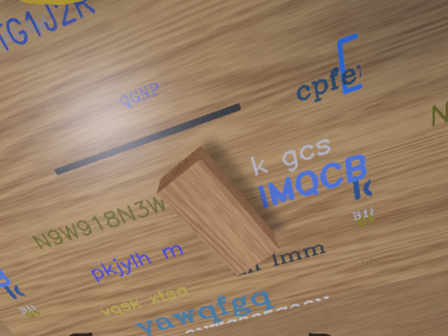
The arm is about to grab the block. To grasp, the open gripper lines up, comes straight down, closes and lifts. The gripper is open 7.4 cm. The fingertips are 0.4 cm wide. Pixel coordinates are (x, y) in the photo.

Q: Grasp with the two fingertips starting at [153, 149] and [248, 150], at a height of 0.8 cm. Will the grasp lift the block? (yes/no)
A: no
